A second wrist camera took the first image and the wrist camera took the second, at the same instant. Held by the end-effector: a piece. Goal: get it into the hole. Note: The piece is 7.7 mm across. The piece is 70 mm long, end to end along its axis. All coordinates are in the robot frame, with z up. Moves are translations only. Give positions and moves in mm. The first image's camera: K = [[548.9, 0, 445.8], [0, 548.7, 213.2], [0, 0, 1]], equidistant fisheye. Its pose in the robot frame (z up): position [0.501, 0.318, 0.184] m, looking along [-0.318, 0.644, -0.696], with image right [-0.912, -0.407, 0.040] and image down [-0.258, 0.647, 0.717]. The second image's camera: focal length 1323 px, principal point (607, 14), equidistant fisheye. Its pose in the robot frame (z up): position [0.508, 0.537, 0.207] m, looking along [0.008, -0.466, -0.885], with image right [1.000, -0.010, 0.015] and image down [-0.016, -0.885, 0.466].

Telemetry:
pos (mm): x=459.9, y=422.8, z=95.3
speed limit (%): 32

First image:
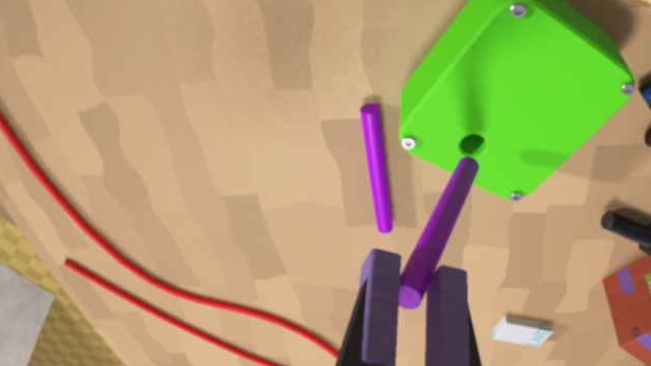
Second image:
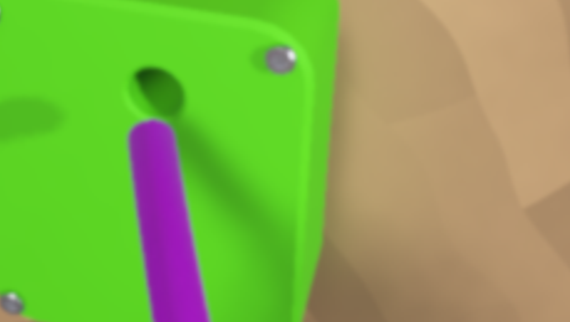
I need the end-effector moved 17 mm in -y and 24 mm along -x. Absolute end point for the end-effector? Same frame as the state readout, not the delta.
x=435.9, y=405.8, z=95.3
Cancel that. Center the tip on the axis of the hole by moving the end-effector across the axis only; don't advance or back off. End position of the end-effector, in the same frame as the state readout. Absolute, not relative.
x=456.7, y=423.0, z=95.3
